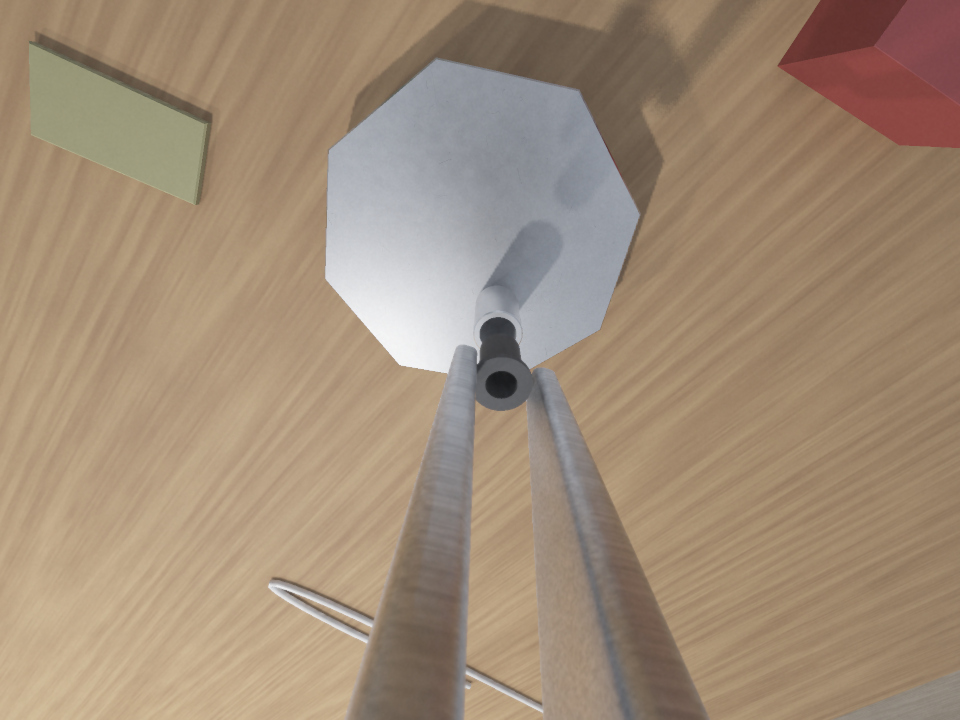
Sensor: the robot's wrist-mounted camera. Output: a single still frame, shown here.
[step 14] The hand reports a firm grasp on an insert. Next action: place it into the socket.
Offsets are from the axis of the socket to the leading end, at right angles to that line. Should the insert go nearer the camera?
No
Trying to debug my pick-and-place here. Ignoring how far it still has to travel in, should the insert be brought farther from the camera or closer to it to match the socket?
Farther
